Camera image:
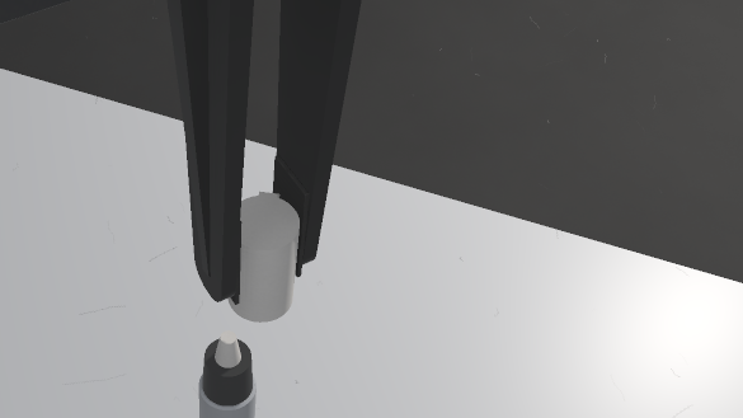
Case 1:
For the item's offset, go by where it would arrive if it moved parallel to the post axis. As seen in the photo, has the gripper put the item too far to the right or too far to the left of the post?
It has put it too far to the right.
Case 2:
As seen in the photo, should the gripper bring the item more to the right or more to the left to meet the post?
It should bring it more to the left.
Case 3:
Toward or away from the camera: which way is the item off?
Away from the camera
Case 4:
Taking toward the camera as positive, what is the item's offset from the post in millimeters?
-5.0 mm
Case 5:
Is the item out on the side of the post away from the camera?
Yes
